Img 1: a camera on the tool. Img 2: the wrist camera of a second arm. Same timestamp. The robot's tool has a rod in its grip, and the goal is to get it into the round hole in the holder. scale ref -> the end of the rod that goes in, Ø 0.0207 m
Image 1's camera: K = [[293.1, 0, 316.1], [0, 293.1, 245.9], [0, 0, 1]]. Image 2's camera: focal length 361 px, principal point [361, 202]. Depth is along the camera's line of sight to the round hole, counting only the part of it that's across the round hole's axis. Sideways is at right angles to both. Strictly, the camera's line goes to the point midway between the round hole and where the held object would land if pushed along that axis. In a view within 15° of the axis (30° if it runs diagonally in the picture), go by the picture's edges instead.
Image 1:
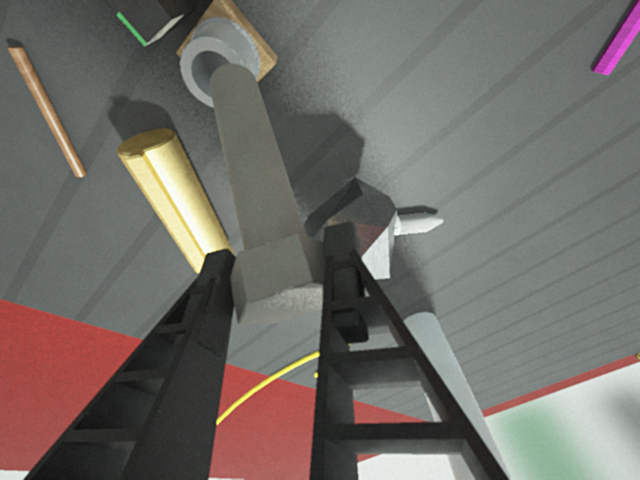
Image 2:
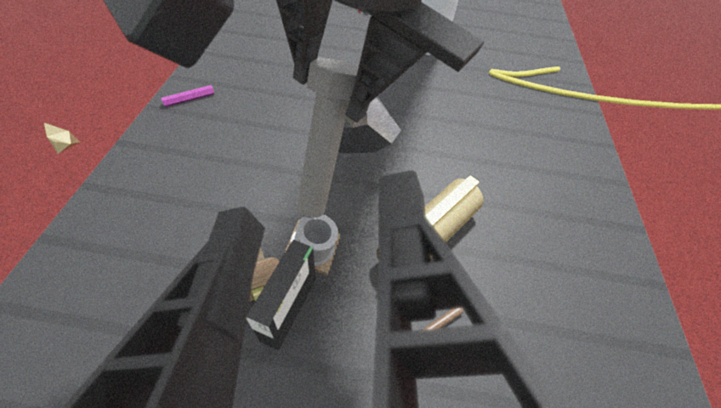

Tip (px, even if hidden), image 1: [233, 84]
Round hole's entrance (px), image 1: [214, 76]
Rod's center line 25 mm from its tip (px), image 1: [243, 122]
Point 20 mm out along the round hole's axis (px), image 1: [202, 94]
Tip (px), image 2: [310, 211]
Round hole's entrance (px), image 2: [317, 231]
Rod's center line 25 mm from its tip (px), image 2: [315, 182]
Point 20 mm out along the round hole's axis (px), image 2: [322, 218]
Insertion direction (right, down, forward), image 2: [-0.26, 0.53, 0.80]
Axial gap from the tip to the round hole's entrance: 12.5 mm
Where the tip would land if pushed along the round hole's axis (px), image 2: [307, 219]
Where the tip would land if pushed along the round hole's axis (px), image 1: [238, 73]
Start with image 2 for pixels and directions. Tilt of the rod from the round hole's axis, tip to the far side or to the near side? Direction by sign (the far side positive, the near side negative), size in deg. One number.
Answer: -22
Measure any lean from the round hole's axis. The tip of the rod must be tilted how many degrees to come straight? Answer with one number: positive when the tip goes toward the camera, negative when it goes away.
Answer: -22°
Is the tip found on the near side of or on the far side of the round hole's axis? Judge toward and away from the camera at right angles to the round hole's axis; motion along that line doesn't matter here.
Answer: Far side
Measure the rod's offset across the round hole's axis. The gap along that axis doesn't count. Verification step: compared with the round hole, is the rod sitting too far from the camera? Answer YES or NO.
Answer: YES
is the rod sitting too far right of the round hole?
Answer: no
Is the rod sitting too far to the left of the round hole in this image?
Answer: Yes
